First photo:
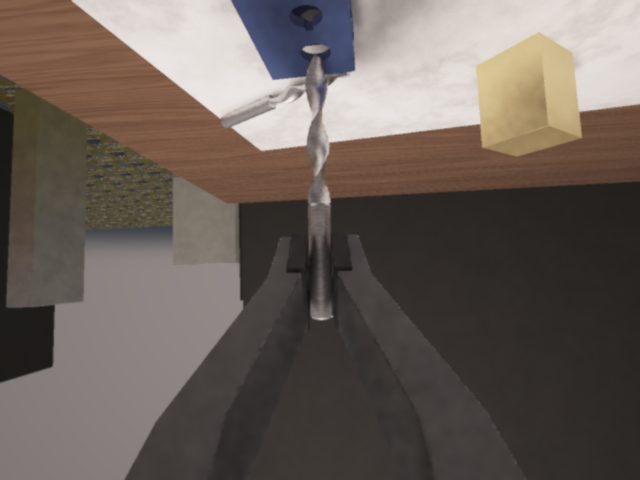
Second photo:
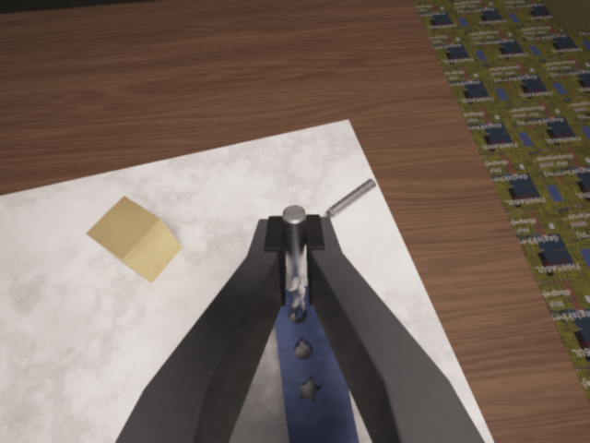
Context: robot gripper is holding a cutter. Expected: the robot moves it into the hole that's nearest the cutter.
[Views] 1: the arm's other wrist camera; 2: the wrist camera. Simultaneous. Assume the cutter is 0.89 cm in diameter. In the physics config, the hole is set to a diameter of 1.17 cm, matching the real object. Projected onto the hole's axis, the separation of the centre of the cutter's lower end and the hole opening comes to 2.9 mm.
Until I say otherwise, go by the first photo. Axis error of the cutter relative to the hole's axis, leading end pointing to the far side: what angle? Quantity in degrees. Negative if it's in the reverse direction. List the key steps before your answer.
If it were straight, the cutter would be seen about 59° from end-on
It's seen about 67° from end-on
Its rear end leans 67 - 59 = 8° to the far side, so its leading end points to the near side
Final answer: -8
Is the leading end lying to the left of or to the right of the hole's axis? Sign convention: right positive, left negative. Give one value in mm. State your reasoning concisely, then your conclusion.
Leading end at [316, 60], hole at [315, 53]
Gap along the axis ≈ 2.9 mm
Pushed straight in, it lands at [315, 53]
Its miss has a component of 0.0 px left
Scale that way ≈ 2.59 px/mm
Offset = 0.0 / 2.59 = 0.0 mm
Final answer: 0.0
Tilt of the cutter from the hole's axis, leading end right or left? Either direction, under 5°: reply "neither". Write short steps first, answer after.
Leading end at [316, 60]
50 mm back along its center line: [319, 190]
If it were straight, that would be at [320, 187]
The difference has a component of 2.1 px left
At about 2.62 px/mm, that's 2.1 / 2.62 = 0.8 mm
Its rear end leans asin(0.8 / 50) = 1° that way, so its leading end points right
Final answer: neither
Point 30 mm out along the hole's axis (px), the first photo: [318, 128]
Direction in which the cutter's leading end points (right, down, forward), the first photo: [-0.02, -1.00, -0.04]
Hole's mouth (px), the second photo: [297, 313]
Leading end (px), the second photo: [297, 312]
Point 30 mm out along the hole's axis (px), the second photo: [296, 300]
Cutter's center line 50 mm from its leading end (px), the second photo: [296, 274]
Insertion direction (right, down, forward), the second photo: [0.03, 0.47, 0.88]
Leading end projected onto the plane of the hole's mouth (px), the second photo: [297, 314]
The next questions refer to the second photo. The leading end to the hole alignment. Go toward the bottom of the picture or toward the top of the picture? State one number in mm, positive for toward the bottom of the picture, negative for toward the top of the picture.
0.0
